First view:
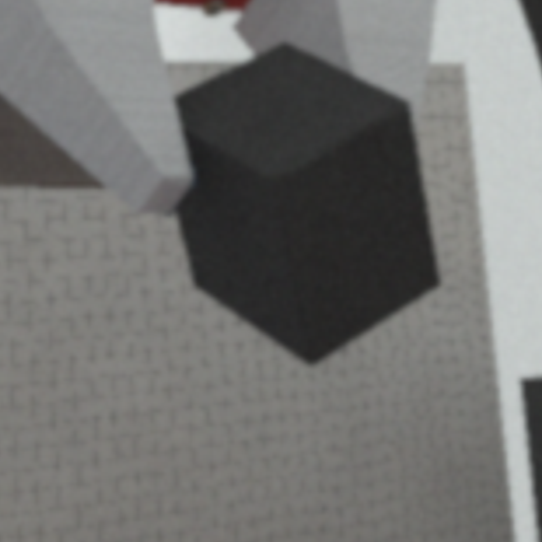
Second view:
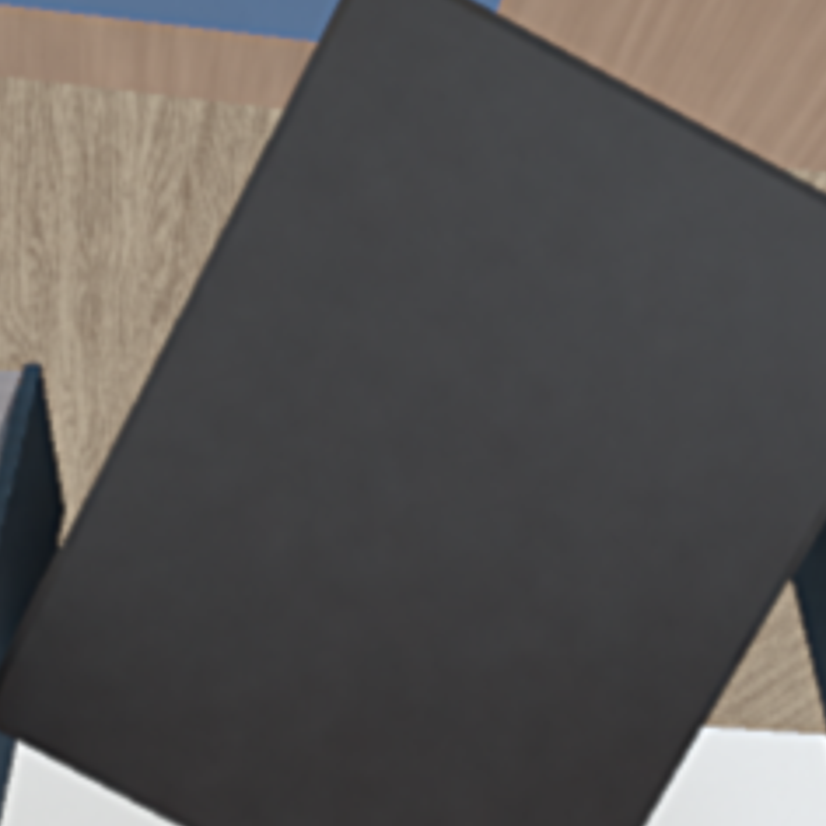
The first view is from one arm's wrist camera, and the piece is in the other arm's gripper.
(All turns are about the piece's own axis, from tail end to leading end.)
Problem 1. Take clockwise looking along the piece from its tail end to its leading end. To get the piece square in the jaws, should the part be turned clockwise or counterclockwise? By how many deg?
counterclockwise, 28°
